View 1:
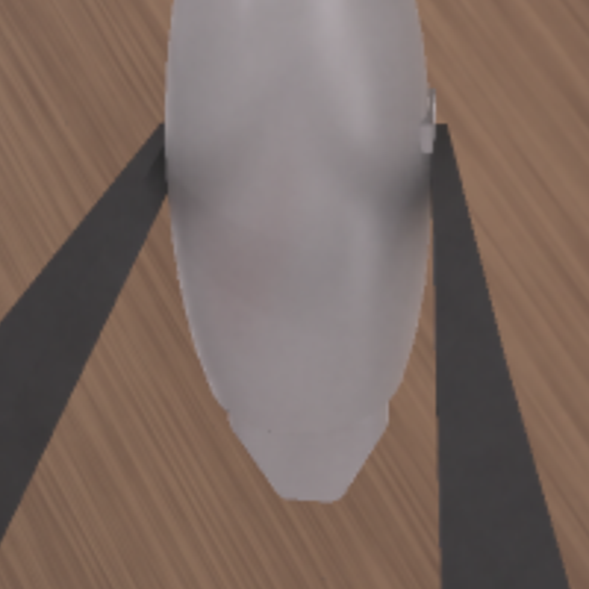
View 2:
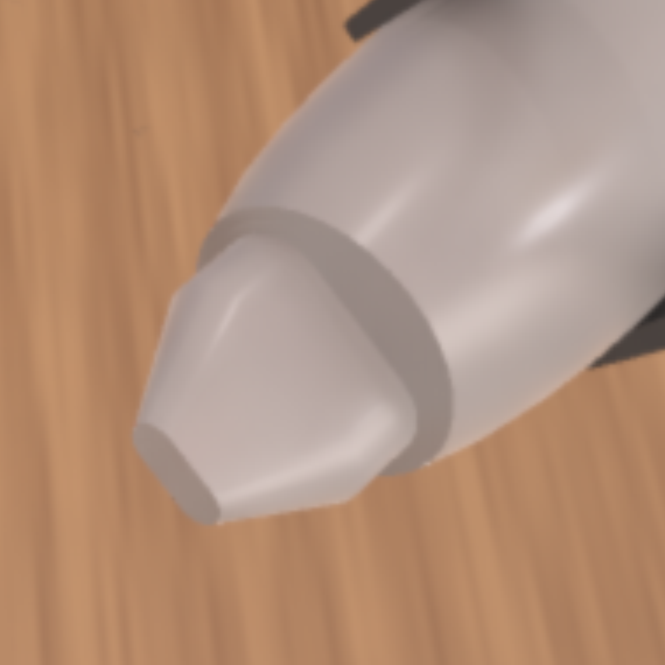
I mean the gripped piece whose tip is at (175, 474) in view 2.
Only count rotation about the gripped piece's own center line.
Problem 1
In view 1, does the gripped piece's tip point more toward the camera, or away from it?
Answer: Away
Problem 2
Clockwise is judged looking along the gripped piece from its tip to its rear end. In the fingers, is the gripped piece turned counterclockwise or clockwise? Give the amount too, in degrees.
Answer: 3 degrees counterclockwise
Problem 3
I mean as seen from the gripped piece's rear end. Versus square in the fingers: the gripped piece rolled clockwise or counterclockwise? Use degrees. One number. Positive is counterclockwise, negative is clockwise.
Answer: -3
